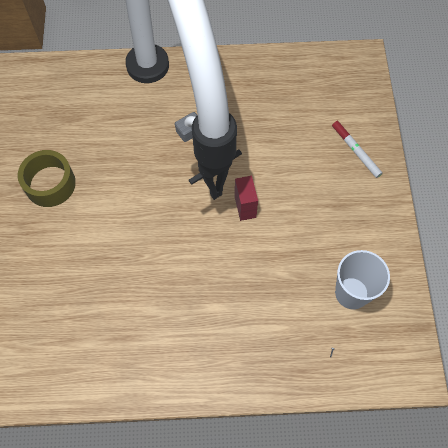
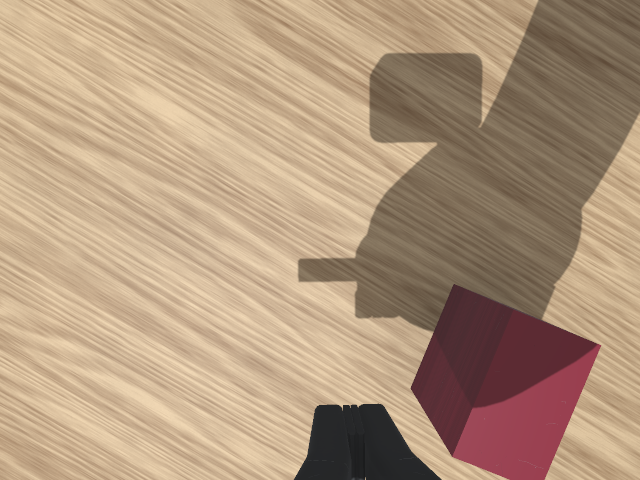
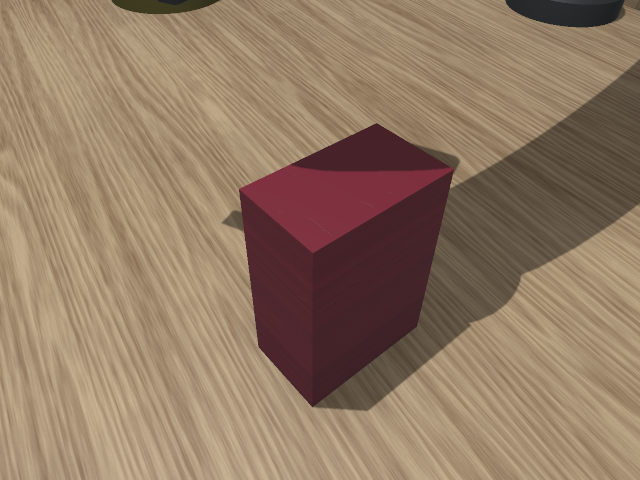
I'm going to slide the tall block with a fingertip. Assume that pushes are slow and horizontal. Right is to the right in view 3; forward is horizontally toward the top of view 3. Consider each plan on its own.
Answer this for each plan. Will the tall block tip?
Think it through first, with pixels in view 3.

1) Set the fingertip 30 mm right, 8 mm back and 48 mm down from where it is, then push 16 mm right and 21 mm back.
Center of mass: (343, 269)
Path: (281, 155) to (331, 197)
The push is 64 mm up, and the edge of the base is 16 mm past the center of mass.
Tipping takes table friction over about 0.2, and most tables have more.
Answer: Yes.

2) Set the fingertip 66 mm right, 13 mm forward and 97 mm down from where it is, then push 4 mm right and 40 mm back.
Center of mass: (343, 269)
Path: (374, 225) to (394, 299)
The push is 14 mm up, and the edge of the base is 30 mm past the center of mass.
Tipping takes table friction over about 2.1, and most tables have less.
Answer: No.
